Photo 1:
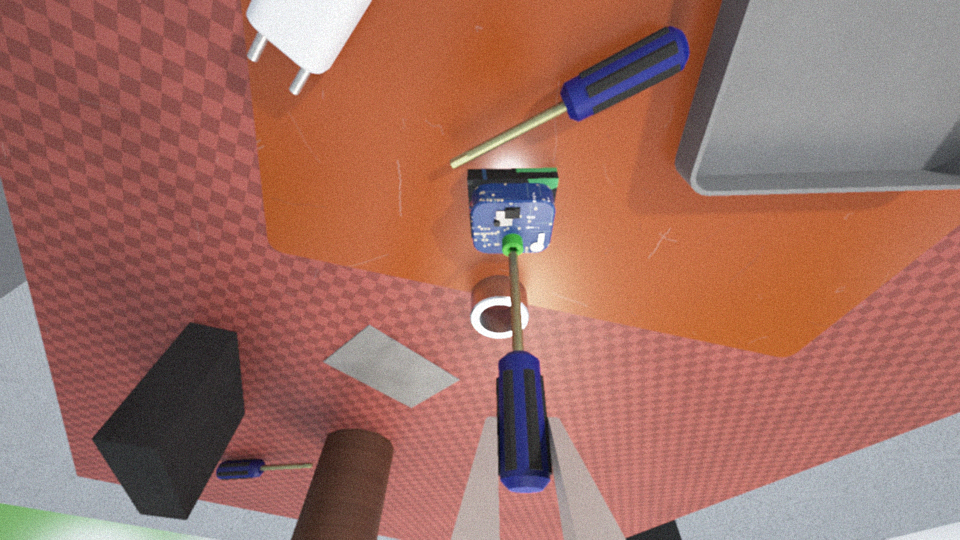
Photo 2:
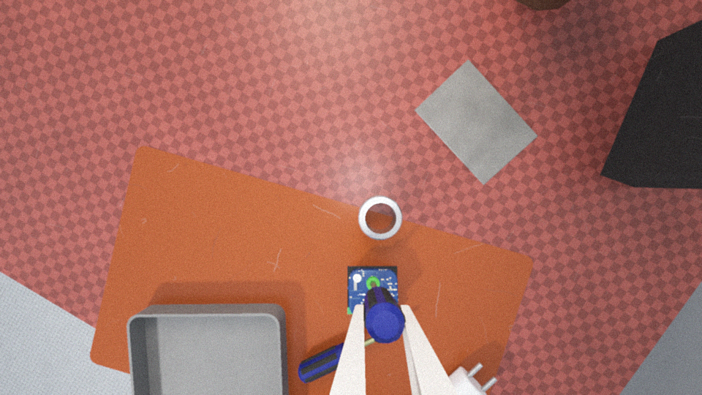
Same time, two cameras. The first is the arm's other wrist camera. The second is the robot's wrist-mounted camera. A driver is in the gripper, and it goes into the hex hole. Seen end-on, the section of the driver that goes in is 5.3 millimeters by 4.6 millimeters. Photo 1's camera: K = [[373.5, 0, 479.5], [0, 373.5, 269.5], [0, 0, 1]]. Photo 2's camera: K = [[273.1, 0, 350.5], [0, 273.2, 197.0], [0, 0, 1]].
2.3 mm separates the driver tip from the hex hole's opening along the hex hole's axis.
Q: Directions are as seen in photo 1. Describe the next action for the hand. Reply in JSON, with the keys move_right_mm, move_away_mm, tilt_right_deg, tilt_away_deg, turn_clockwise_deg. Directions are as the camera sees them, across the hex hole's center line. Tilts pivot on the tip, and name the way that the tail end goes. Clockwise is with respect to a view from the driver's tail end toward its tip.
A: {"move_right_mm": 0.0, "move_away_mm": 0.0, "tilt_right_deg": 0, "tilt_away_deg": 0, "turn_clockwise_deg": 0}
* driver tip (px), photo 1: (512, 253)
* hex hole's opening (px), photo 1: (512, 250)
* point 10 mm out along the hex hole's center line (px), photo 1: (513, 264)
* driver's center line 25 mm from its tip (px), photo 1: (514, 290)
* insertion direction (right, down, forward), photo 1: [0.01, -0.78, 0.63]
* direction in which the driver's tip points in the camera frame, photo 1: [0.01, -0.78, 0.63]
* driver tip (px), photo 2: (373, 284)
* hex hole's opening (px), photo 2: (373, 284)
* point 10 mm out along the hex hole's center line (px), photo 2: (373, 286)
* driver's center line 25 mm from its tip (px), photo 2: (375, 289)
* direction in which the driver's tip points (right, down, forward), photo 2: [0.03, 0.15, 0.99]
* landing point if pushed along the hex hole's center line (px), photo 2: (373, 284)
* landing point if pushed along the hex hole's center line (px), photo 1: (512, 250)
